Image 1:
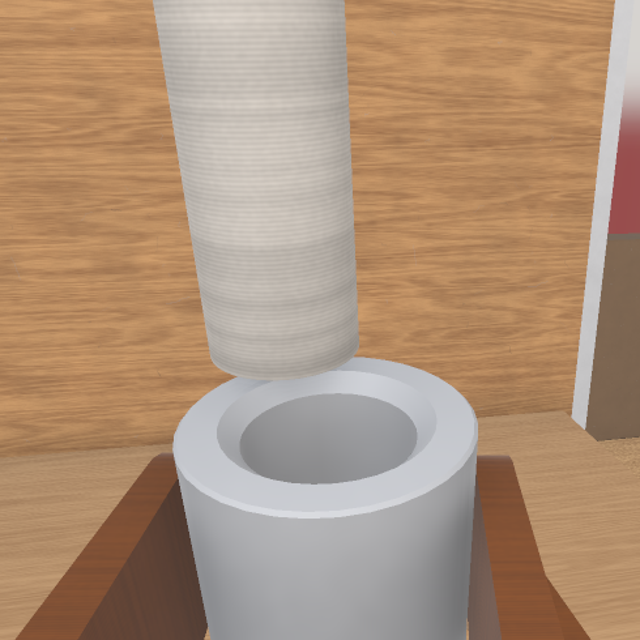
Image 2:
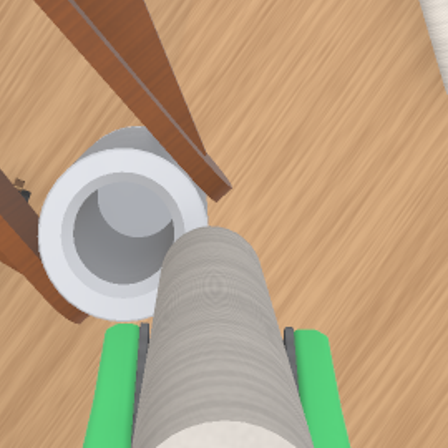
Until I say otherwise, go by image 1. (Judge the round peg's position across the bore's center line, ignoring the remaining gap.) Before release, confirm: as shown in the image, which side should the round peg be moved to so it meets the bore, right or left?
Right

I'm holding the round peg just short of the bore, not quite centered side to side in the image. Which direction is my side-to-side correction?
Rightward.

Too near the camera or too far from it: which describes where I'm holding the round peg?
Too far from it.

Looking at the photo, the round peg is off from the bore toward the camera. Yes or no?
No
